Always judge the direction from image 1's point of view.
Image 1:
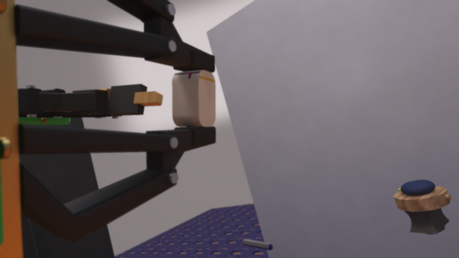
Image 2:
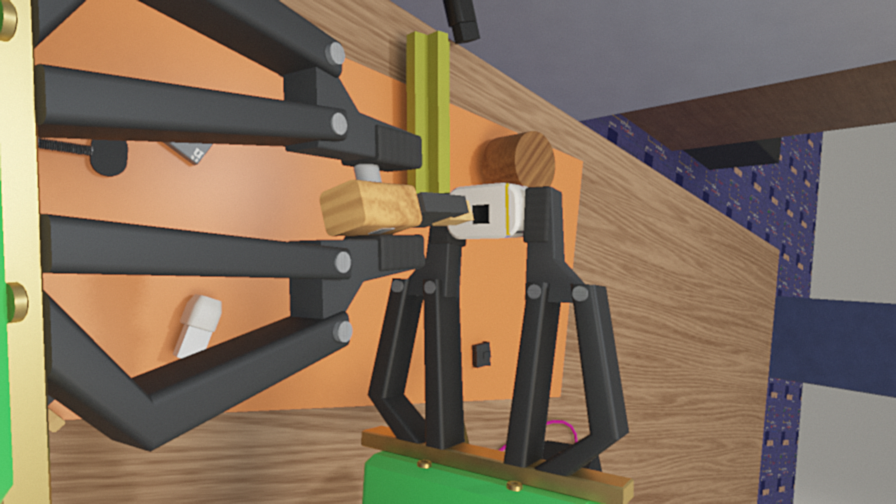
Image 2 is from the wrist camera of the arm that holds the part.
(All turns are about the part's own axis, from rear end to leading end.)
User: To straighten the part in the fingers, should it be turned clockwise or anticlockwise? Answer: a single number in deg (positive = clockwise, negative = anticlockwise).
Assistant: -13.5
